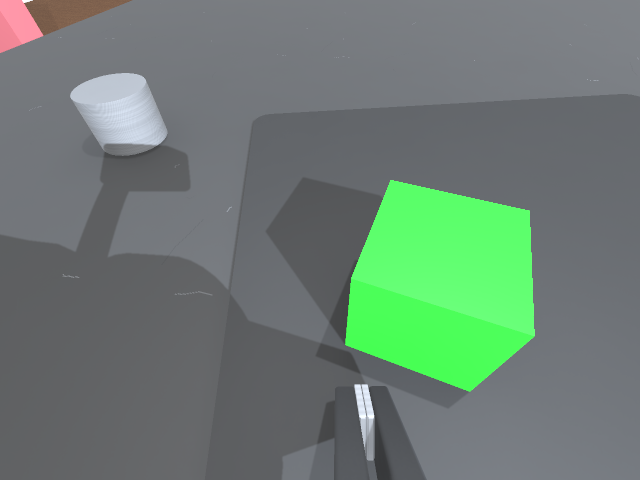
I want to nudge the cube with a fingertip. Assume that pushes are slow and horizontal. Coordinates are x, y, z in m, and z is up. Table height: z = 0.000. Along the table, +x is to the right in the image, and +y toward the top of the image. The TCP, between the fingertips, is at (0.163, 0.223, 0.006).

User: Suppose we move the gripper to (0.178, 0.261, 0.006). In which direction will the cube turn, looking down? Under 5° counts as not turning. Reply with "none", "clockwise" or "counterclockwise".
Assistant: clockwise

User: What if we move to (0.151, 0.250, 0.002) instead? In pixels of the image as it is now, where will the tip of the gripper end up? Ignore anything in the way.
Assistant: (324, 331)

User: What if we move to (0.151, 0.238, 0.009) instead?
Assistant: (325, 355)

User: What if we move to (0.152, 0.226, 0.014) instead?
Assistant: (327, 386)

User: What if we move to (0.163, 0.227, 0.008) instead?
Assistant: (360, 386)

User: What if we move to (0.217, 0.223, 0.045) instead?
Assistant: (591, 361)

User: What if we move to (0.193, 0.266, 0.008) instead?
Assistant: (421, 289)
